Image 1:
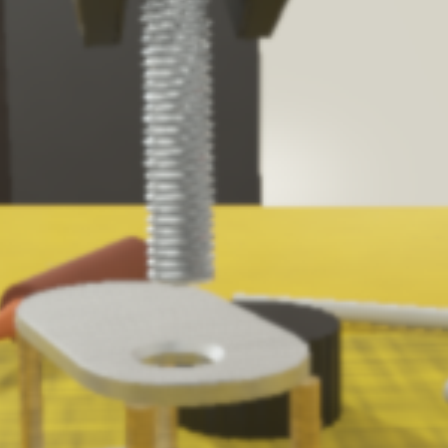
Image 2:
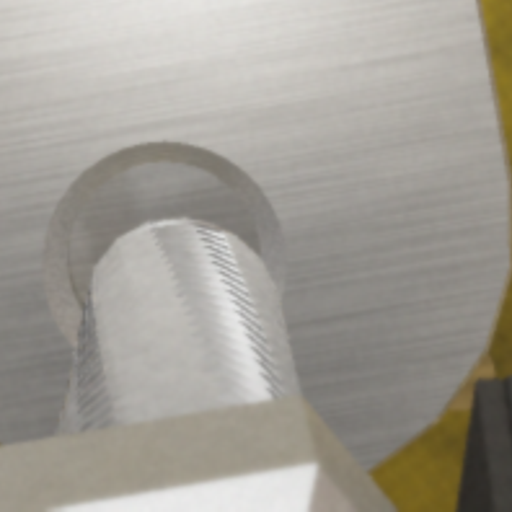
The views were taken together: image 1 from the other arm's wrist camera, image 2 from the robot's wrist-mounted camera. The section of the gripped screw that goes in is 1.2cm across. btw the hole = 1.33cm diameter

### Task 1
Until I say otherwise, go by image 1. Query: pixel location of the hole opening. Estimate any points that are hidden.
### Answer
(177,353)
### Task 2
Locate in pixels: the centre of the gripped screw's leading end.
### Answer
(182,278)
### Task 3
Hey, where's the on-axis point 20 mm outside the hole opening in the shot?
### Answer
(174,241)
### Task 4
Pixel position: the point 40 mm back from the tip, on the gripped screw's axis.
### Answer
(176,47)
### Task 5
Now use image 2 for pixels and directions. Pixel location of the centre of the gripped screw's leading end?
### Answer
(181,313)
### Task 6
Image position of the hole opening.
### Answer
(164,264)
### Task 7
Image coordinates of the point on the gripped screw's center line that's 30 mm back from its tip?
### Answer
(183,473)
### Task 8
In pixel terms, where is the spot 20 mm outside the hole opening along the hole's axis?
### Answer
(161,339)
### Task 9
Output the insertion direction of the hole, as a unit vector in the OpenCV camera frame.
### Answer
[0.00, 0.02, 1.00]
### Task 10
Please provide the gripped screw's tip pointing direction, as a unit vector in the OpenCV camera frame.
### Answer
[0.00, 0.02, 1.00]
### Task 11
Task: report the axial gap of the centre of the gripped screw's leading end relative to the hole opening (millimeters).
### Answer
13.4 mm
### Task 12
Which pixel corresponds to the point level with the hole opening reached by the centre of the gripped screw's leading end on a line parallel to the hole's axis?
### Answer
(181,266)
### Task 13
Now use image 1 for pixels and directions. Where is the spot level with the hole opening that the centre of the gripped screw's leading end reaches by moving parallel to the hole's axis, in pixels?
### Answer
(183,353)
